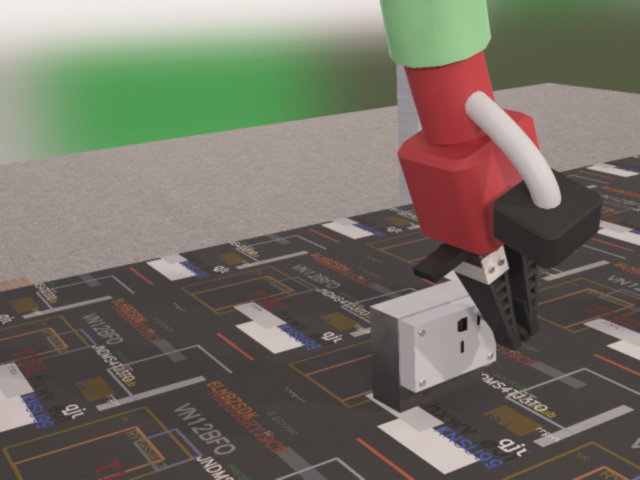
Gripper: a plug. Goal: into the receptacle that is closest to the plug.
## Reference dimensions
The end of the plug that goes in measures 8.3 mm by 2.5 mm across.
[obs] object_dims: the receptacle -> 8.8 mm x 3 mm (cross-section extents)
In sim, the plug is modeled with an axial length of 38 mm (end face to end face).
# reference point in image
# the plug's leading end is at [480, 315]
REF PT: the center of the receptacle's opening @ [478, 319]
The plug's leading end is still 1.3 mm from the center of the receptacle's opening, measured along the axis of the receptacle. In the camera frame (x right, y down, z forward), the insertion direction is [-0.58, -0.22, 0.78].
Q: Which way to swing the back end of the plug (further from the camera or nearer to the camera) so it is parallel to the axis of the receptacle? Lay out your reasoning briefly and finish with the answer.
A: Tip at [480, 315]
30 mm back along its center line: [516, 331]
If it were straight, that would be at [515, 328]
The difference has a component of 2.0 px further from the camera
At about 1.03 px/mm, that's 2.0 / 1.03 = 1.9 mm
Its back end leans asin(1.9 / 30) = 4° that way, so its tip points nearer to the camera
Answer: nearer

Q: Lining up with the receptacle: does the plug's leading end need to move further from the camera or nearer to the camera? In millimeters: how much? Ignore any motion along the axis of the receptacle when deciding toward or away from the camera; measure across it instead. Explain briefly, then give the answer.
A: Tip at [480, 315], receptacle at [478, 319]
Gap along the axis ≈ 1.3 mm
Pushed straight in, it lands at [478, 314]
Its miss has a component of 1.4 px nearer to the camera
Scale that way ≈ 1.03 px/mm
Offset = 1.4 / 1.03 = 1.4 mm
Answer: 1.4 mm further

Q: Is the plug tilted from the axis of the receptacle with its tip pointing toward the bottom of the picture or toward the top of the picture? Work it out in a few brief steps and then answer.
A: Tip at [480, 315]
30 mm back along its center line: [516, 331]
If it were straight, that would be at [515, 328]
The difference has a component of 2.0 px toward the bottom of the picture
At about 1.61 px/mm, that's 2.0 / 1.61 = 1.2 mm
Its back end leans asin(1.2 / 30) = 2° that way, so its tip points toward the top of the picture
Answer: up

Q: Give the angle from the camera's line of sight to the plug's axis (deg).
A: 53

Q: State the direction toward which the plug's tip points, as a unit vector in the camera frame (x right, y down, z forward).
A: [-0.61, -0.27, 0.74]
